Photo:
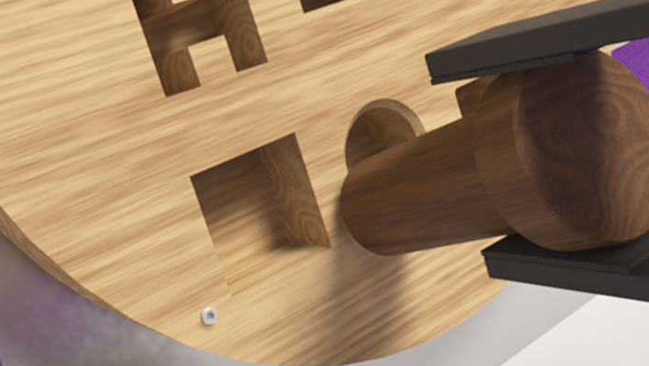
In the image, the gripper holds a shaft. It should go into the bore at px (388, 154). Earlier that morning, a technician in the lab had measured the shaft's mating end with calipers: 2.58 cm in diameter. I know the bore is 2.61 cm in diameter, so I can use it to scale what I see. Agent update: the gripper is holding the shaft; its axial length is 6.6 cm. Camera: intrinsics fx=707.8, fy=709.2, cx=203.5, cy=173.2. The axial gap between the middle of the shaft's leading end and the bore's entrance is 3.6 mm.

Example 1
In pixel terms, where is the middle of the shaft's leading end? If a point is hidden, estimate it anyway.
(381, 206)

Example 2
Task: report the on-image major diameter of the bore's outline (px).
98 px

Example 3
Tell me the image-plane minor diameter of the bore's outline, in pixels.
75 px

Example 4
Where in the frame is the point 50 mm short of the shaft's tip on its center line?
(527, 162)

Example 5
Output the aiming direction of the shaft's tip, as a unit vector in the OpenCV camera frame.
[-0.33, 0.21, 0.92]

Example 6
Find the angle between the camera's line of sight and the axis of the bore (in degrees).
42 degrees

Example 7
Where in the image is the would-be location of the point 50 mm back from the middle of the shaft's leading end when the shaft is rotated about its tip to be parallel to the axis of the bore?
(555, 210)

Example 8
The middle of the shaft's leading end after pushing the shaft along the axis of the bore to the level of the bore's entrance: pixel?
(372, 206)

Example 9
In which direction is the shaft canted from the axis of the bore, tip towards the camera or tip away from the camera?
away

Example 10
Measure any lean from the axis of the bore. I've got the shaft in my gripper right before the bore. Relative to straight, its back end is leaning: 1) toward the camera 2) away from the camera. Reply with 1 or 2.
1

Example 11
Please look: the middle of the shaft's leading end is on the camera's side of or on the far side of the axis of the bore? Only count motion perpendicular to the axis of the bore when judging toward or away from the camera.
camera's side

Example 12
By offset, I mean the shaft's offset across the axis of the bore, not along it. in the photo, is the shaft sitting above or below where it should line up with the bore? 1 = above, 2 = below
2

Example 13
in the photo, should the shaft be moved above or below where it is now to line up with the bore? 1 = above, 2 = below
1

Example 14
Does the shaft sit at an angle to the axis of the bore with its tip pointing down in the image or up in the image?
down

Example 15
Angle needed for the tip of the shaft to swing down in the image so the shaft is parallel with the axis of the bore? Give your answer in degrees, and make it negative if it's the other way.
-11
